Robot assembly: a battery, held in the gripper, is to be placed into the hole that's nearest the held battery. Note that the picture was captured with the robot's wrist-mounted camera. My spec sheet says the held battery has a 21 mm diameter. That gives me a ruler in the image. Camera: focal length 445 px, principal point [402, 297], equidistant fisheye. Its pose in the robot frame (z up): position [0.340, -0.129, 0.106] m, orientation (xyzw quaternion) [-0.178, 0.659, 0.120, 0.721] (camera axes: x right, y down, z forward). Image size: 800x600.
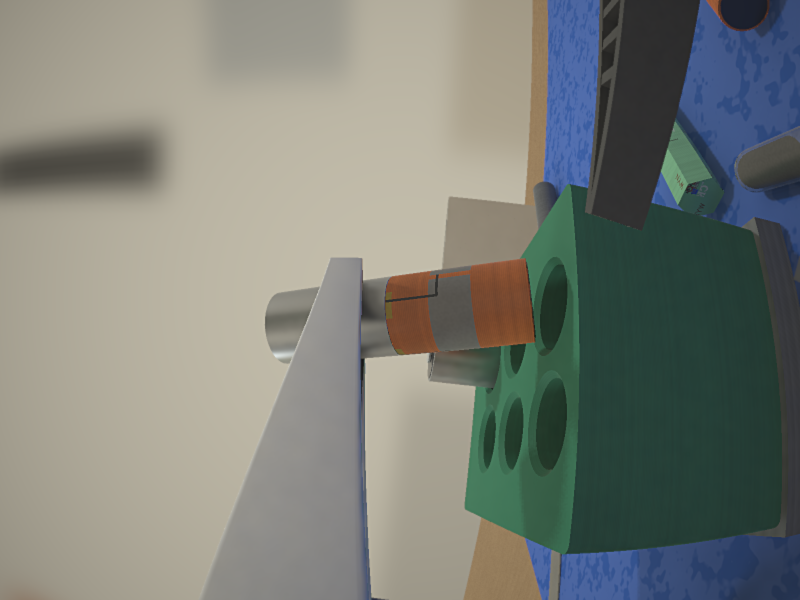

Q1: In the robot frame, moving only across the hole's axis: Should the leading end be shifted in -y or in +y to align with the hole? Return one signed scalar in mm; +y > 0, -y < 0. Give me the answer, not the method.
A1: 2
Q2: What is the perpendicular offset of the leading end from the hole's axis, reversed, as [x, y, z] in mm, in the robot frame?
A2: [2.3, 2.1, 0.3]
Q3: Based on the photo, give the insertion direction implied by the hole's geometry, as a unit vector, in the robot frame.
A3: [0.06, 0.06, -1.00]
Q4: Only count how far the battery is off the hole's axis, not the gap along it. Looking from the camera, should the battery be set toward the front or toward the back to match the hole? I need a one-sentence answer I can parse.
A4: It should be set toward the back.
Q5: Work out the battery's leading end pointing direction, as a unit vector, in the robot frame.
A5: [-0.11, -0.28, -0.95]
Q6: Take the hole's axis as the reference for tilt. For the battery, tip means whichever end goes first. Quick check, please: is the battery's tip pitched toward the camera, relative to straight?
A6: Yes
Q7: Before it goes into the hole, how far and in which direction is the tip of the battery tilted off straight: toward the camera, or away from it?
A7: 17° toward the camera
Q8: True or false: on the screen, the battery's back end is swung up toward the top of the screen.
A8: False
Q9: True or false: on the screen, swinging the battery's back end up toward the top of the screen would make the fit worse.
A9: False
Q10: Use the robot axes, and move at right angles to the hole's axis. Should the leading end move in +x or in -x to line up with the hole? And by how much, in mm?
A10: 2 mm +x
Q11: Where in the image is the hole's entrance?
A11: [548, 306]
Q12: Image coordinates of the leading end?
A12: [531, 300]
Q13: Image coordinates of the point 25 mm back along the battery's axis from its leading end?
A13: [434, 311]
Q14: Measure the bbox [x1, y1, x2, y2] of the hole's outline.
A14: [534, 263, 564, 349]
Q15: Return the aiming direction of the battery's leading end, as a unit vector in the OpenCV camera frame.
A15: [0.95, -0.12, -0.28]
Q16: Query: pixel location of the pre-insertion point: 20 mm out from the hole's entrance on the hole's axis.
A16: [473, 296]
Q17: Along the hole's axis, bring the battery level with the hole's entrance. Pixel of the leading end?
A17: [552, 302]
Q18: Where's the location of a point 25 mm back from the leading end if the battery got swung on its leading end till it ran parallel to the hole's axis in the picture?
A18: [432, 286]
